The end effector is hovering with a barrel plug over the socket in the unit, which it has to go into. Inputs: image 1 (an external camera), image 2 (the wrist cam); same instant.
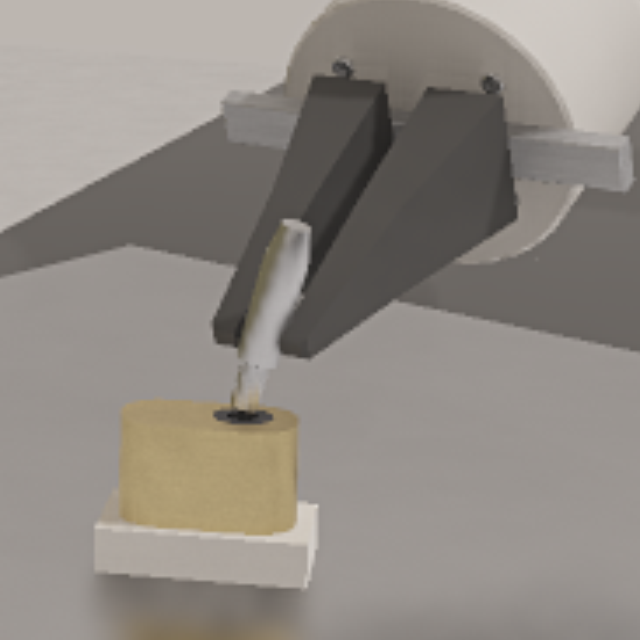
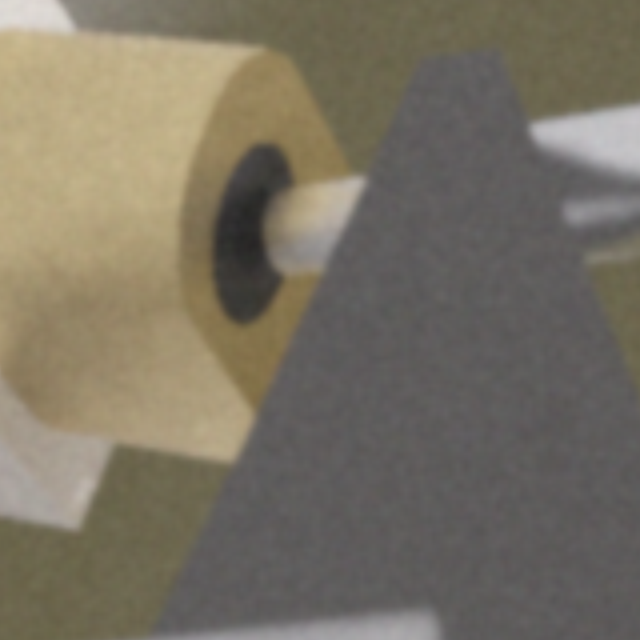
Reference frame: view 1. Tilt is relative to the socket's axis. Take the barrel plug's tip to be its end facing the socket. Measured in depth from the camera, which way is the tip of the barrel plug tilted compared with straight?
Away from the camera
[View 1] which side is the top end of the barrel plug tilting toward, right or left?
right
